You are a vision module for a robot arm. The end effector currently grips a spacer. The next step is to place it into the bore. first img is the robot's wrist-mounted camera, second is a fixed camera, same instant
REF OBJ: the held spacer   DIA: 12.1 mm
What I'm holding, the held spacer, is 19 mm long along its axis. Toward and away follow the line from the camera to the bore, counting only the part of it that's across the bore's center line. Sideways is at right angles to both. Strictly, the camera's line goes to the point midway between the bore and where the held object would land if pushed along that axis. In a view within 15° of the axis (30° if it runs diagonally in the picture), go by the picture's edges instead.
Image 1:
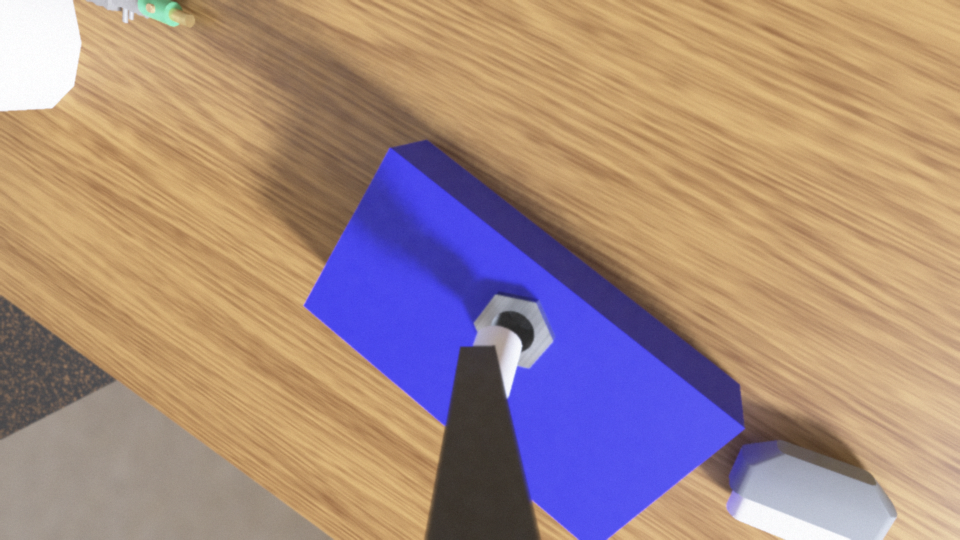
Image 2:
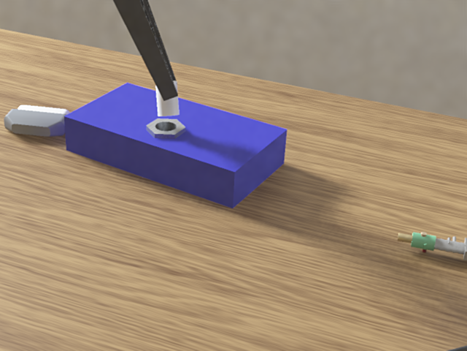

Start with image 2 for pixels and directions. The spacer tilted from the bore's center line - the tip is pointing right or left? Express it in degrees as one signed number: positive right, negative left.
5

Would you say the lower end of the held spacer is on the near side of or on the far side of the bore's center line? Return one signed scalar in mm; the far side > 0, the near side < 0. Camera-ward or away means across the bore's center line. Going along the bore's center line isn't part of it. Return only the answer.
0.1

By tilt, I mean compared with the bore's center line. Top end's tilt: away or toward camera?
away

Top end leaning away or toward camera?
away
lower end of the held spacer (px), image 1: [498, 342]
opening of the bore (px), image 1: [512, 332]
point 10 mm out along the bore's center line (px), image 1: [500, 347]
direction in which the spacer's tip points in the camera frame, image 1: [0.26, -0.63, 0.73]
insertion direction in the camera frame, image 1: [0.36, -0.30, 0.88]
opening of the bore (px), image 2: [165, 126]
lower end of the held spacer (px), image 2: [168, 115]
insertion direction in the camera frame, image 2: [-0.05, 0.87, 0.50]
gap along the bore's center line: 7.0 mm
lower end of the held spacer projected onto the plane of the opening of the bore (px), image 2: [168, 126]
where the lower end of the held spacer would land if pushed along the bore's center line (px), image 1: [507, 331]

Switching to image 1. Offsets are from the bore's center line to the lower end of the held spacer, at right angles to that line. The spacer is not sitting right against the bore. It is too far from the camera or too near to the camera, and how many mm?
Too far from the camera, by 0.9 mm.

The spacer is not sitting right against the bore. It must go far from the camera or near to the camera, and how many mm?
Near to the camera, by 0.9 mm.
